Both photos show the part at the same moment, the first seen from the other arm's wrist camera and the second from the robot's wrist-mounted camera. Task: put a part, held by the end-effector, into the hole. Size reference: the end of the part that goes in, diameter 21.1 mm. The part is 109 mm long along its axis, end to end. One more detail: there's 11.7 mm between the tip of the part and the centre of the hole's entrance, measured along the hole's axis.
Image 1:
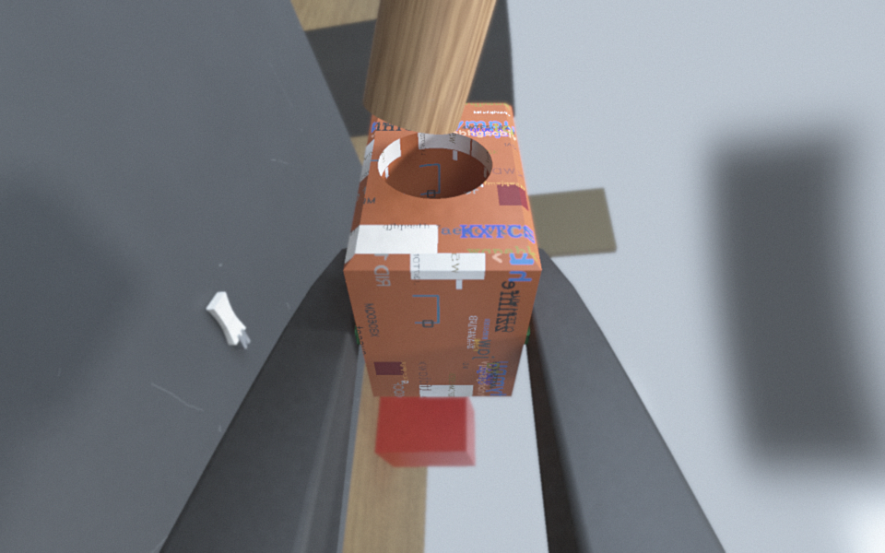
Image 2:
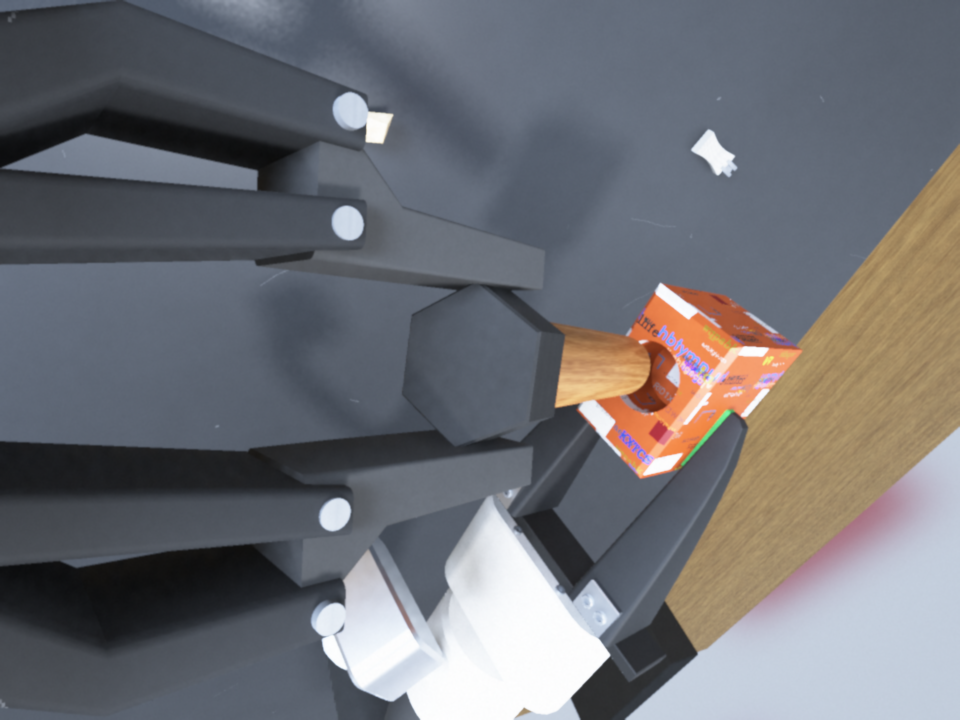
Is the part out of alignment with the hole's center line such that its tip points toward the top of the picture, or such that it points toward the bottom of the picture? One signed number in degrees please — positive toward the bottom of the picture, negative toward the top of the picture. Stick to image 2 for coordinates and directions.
0
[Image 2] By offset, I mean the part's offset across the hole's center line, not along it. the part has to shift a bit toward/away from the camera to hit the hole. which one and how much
toward, 3.1 mm
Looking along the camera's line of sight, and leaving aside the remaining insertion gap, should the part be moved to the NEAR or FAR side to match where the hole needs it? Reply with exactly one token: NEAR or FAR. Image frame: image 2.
NEAR
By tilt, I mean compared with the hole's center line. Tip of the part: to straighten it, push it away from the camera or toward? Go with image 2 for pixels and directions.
Toward
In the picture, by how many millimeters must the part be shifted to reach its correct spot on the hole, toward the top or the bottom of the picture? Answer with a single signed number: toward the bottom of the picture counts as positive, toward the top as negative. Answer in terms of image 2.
+4.3 mm
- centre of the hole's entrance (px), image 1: (435, 162)
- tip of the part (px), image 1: (411, 113)
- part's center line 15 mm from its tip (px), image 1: (428, 39)
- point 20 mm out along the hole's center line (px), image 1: (434, 78)
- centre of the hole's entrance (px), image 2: (645, 376)
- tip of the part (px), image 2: (619, 364)
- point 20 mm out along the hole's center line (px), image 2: (613, 377)
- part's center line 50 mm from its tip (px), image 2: (572, 365)
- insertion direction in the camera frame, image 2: [0.74, 0.01, 0.67]
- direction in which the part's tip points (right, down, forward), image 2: [0.48, 0.01, 0.88]
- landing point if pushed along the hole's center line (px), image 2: (638, 365)
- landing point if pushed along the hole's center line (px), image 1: (413, 158)
